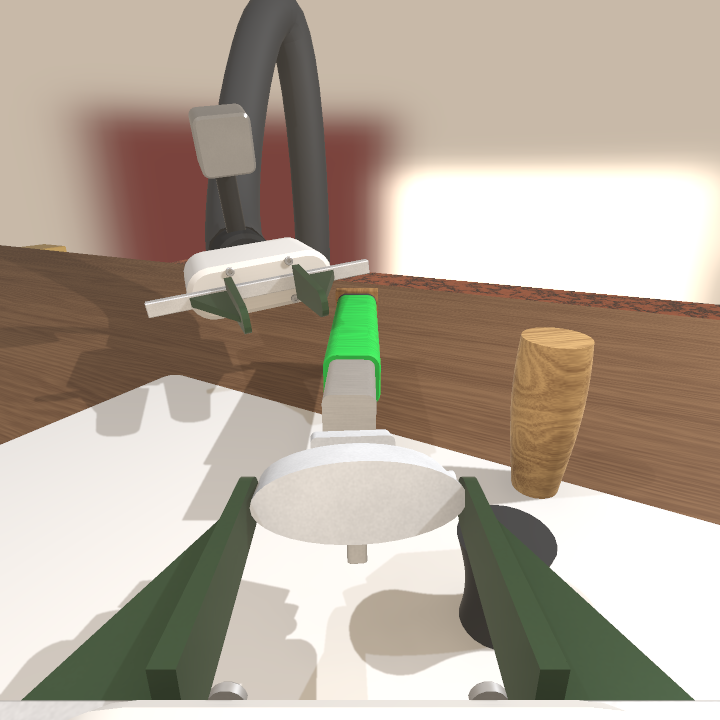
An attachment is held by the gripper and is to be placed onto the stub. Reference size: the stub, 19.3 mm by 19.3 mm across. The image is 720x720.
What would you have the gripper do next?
Tilt the attachment's tail end 5.2 deg to the left and 19.6 deg further from the camera, pivoting on its leading end. Shift the attachment 1.6 mm to the left and 1.1 mm nearer to the camera. Then slide it straight on.
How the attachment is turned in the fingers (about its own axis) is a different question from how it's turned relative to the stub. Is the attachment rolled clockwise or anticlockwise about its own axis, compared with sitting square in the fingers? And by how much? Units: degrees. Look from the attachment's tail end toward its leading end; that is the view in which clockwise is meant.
0.8 deg anticlockwise
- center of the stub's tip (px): [349, 419]
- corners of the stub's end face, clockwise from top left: [321, 394], [376, 395], [375, 443], [322, 442]
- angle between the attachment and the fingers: 18.9 deg
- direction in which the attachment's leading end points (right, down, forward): [-0.10, -0.02, 1.00]
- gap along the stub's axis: 29.3 mm
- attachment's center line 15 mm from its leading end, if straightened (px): [349, 502]
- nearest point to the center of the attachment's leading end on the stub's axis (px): [345, 466]
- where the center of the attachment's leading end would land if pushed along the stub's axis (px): [353, 422]
